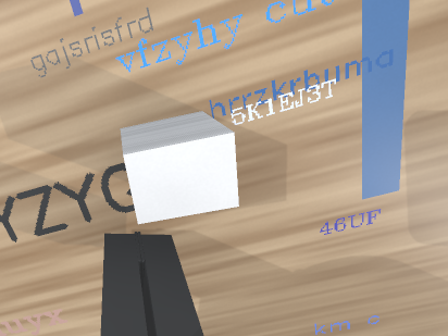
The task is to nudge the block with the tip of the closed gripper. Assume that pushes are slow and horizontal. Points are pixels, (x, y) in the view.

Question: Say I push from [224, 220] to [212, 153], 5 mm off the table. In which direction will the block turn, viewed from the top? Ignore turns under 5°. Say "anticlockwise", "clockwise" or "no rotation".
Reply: anticlockwise
